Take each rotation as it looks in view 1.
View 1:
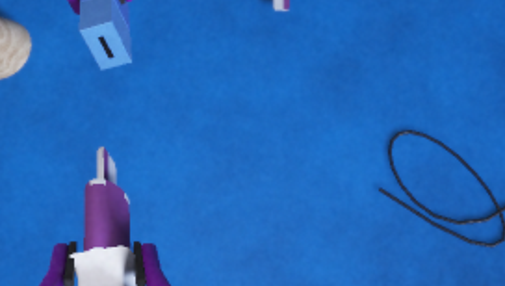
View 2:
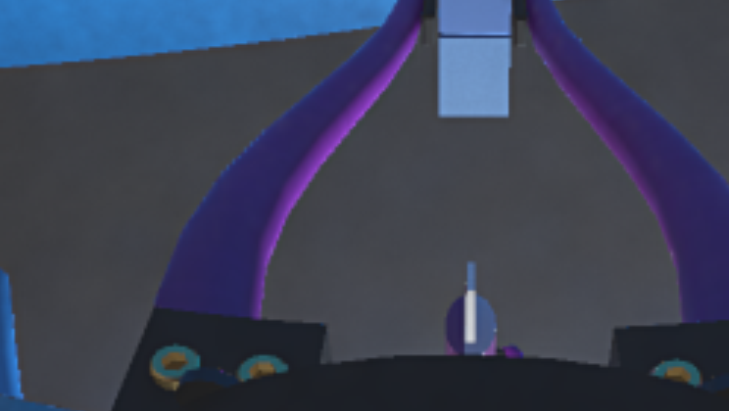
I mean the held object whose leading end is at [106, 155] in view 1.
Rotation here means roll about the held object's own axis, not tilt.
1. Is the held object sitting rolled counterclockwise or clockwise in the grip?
counterclockwise

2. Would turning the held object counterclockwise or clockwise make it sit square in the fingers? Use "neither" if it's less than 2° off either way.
clockwise

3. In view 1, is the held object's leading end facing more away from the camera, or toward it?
away
